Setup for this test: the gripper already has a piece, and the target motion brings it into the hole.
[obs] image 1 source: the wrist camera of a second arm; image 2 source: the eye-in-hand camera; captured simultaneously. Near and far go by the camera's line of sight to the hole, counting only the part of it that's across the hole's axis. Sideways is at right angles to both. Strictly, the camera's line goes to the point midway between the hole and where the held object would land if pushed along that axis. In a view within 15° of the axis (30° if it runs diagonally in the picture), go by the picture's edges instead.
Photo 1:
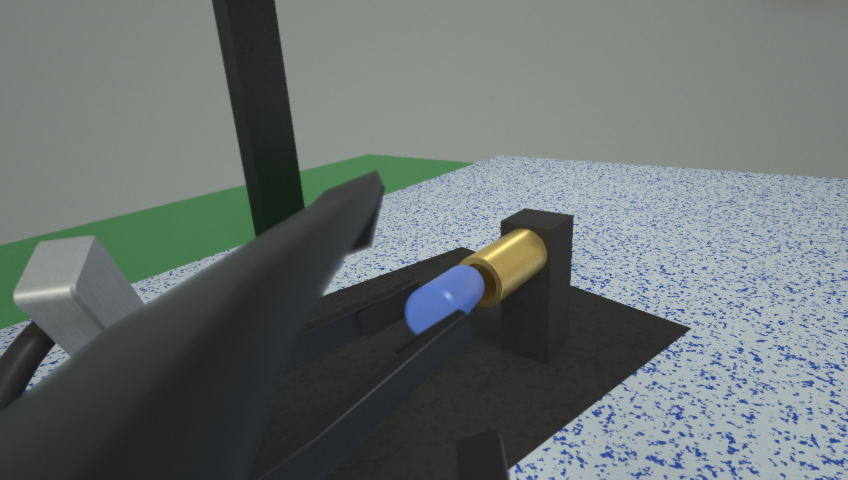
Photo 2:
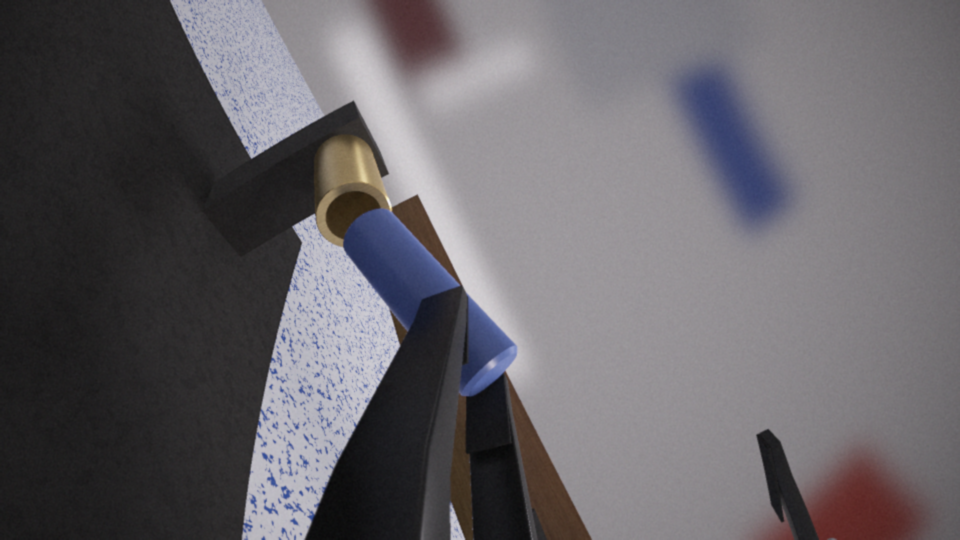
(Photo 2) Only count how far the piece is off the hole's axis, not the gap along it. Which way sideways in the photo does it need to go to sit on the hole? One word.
left
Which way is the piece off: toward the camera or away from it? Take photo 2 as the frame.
Toward the camera, 1.4 mm.
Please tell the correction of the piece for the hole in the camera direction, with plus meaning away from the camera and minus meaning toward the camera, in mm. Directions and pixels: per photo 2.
+1.4 mm
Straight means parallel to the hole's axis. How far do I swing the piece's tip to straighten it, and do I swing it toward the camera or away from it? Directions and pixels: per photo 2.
18°, away from the camera
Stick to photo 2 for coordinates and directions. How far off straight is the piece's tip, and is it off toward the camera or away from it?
18°, toward the camera
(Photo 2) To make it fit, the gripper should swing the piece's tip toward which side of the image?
Right
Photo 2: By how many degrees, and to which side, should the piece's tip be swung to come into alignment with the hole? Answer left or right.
22 degrees, right
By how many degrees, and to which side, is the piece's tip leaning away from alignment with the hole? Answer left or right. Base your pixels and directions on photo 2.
22 degrees, left
